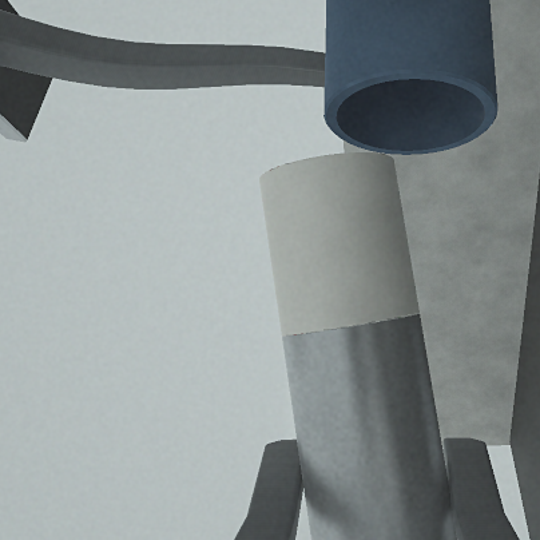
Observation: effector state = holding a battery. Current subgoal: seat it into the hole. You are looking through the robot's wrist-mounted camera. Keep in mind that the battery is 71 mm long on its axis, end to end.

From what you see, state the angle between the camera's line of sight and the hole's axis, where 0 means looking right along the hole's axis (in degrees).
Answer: 62 degrees
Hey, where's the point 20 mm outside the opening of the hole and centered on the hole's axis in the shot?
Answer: (413, 236)
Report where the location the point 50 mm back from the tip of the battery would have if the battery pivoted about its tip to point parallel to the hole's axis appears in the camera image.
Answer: (319, 520)
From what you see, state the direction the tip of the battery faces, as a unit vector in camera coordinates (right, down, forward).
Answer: [-0.16, -0.98, 0.12]
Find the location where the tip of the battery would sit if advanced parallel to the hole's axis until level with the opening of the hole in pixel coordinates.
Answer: (328, 116)
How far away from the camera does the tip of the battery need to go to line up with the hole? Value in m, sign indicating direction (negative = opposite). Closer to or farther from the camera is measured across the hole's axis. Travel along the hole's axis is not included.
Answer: 0.0006
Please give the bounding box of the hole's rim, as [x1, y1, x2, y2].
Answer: [336, 79, 485, 150]
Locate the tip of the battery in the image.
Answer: (326, 168)
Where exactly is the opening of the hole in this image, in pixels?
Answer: (410, 118)
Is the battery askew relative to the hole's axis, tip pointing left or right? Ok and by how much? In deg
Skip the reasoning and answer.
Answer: Left, 9 degrees
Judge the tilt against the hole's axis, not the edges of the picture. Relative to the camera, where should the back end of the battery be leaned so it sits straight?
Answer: Toward the camera
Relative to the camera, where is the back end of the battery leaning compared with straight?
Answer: Away from the camera
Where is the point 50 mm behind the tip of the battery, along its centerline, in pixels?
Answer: (378, 500)
